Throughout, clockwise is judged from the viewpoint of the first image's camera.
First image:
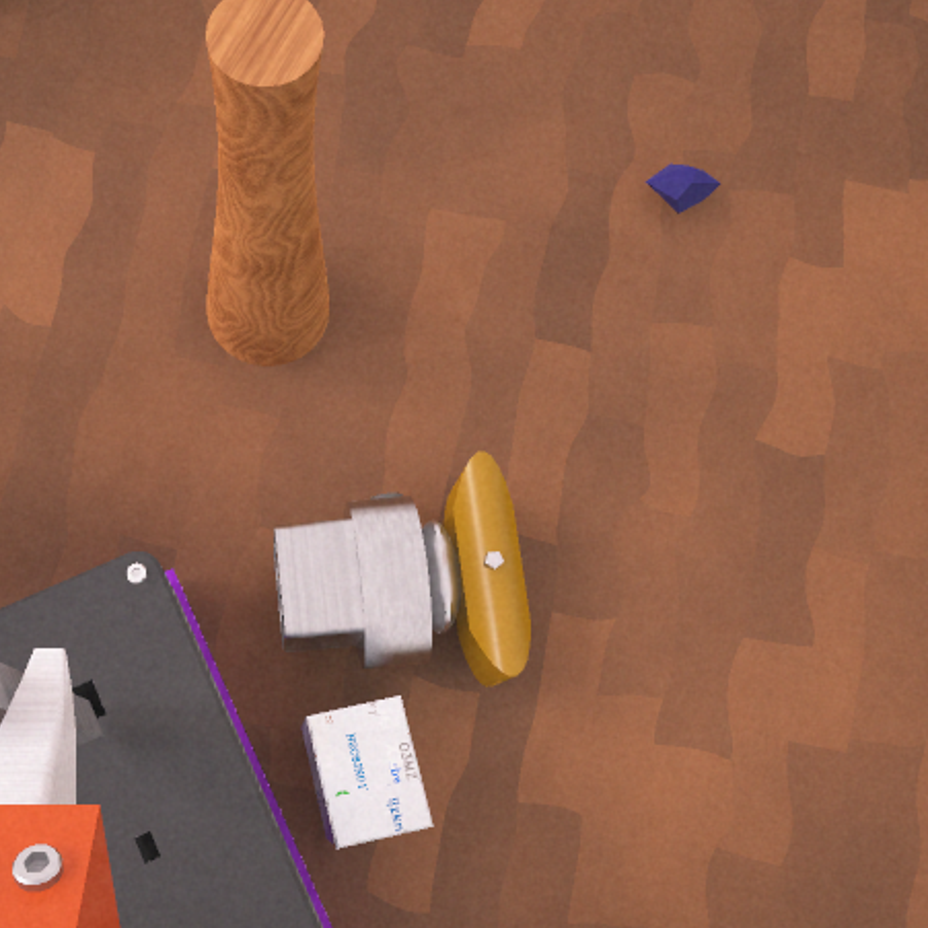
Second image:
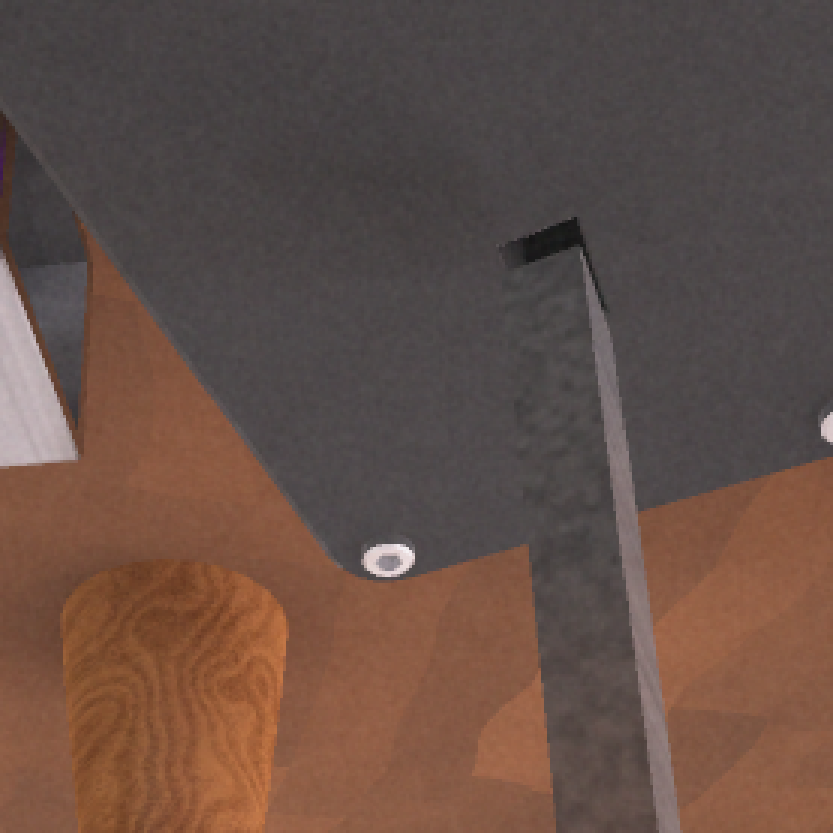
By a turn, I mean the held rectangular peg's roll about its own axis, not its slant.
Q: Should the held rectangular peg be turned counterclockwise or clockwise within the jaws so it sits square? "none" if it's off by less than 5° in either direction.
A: Clockwise
